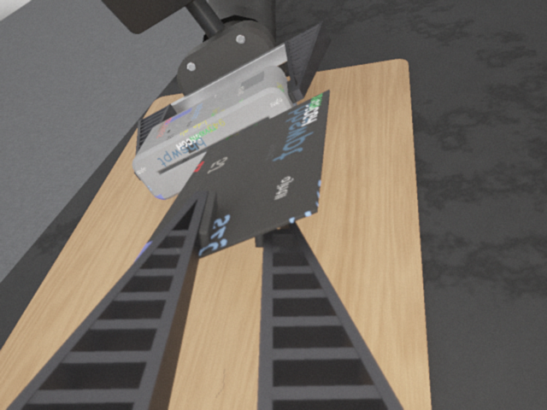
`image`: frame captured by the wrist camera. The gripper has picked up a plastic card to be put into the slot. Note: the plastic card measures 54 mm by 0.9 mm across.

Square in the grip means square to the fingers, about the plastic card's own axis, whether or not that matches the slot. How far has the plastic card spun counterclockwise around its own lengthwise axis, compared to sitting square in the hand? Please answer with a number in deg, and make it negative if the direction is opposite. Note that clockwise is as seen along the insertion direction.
28
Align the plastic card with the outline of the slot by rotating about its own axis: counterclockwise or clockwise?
Clockwise
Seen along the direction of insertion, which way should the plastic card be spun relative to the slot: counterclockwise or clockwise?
It should be spun clockwise.
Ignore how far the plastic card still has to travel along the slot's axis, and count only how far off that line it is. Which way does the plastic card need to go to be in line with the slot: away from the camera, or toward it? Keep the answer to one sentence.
It needs to go away from the camera.
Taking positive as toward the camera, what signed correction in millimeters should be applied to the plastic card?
-19.6 mm
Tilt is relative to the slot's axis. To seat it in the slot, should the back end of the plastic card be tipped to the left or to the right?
right
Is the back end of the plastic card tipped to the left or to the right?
left
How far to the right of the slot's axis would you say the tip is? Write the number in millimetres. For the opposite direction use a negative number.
19.6
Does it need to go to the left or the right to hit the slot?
left
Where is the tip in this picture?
(266, 121)
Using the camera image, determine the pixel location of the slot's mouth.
(212, 147)
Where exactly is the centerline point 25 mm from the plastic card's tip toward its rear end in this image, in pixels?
(254, 147)
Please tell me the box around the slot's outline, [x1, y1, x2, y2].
[159, 117, 268, 174]
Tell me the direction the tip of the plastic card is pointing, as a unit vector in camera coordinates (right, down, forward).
[0.13, -0.50, 0.85]
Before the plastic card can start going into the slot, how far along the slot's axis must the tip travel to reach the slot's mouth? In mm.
10.3 mm
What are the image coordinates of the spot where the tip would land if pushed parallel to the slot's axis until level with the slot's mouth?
(266, 112)
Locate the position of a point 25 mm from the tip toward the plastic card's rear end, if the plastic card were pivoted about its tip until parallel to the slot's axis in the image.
(265, 148)
